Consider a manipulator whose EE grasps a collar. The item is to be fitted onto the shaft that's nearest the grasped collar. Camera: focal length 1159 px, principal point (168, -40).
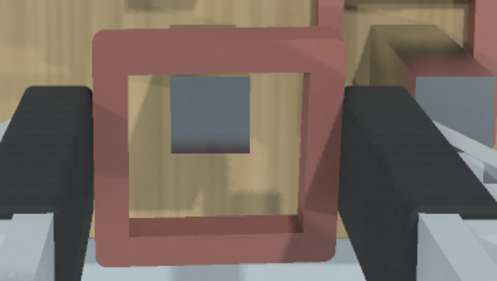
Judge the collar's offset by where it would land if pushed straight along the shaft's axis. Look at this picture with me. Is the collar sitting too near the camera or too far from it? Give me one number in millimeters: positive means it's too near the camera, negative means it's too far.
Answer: +1.4 mm
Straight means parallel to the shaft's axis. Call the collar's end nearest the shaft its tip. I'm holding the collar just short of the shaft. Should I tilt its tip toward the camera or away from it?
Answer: Away from the camera.
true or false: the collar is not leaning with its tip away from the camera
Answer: true
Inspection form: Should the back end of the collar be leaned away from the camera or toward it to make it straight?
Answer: The back end should be leaned 9° toward the camera.
